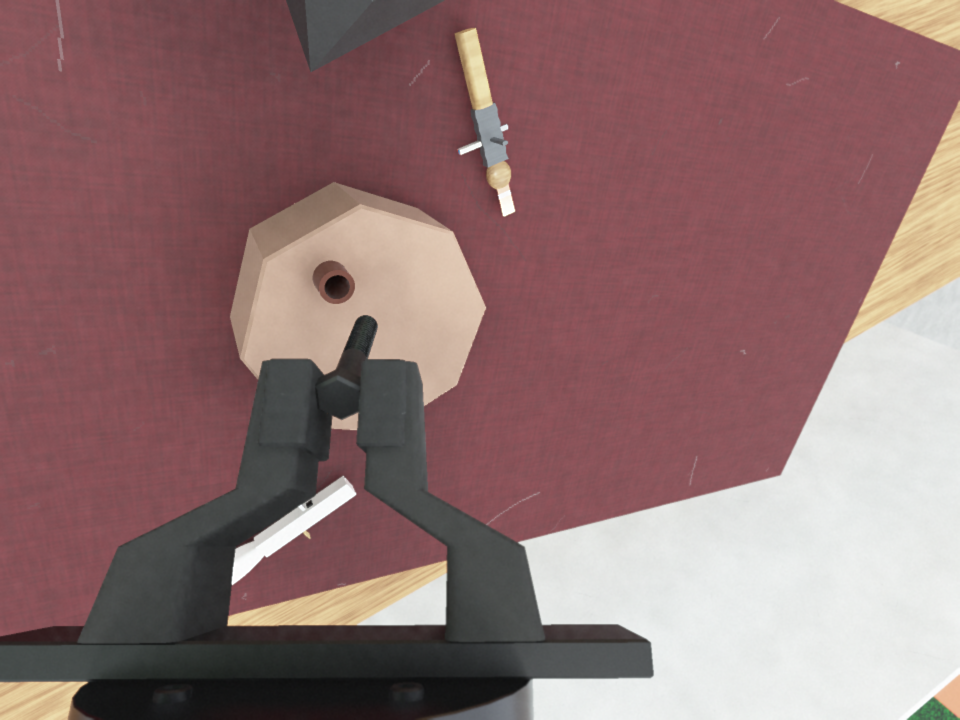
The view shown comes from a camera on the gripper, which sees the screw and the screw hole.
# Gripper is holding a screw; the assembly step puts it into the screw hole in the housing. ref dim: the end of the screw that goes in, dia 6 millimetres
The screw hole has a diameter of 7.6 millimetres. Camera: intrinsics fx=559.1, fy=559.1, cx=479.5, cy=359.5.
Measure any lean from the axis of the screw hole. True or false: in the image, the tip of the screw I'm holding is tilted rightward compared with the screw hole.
True
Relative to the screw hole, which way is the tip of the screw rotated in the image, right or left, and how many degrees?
Right, 25.3 degrees
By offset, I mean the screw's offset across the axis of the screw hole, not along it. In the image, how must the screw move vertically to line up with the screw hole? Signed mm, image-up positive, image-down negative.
-1 mm
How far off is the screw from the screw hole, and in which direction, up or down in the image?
1 mm up
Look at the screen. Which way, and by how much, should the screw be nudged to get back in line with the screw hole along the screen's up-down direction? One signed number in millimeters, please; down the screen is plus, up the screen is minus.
+1 mm
